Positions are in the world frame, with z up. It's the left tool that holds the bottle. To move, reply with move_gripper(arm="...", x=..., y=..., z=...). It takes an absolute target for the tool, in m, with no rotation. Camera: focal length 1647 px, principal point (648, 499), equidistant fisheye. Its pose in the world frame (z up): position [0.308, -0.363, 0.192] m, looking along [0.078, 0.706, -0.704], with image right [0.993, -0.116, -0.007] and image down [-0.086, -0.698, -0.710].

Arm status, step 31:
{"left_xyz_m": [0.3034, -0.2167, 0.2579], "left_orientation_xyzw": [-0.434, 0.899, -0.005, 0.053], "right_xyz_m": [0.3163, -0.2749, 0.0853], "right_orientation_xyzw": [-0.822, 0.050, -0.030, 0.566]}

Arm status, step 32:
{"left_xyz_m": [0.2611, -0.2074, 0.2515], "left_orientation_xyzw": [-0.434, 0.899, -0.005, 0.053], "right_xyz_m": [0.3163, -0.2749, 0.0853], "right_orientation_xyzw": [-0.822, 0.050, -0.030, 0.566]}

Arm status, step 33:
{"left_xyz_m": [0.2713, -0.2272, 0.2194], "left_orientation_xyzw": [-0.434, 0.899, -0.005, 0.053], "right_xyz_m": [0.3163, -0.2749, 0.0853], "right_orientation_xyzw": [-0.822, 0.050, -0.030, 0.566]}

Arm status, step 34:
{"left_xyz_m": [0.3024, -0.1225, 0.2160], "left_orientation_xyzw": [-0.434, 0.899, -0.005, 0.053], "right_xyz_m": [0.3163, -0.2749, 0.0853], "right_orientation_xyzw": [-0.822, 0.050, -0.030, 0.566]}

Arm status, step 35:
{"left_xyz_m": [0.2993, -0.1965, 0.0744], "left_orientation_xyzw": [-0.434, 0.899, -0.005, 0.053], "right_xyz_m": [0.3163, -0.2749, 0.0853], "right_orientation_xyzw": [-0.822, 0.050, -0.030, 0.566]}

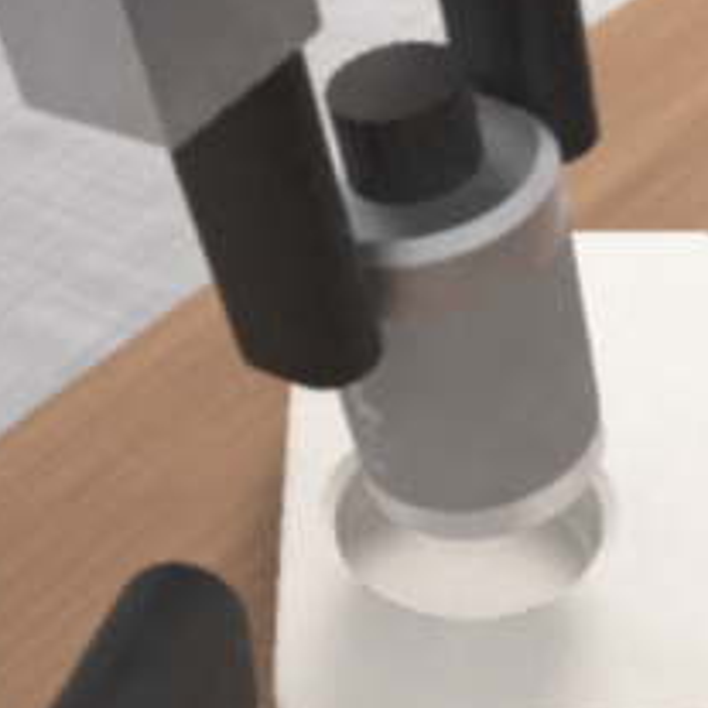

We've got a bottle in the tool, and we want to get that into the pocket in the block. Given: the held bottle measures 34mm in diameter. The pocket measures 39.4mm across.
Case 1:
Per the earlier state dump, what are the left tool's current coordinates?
[0.2993, -0.1965, 0.0744]
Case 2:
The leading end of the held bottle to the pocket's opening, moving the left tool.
move_gripper(arm="left", x=0.2960, y=-0.1950, z=0.0636)
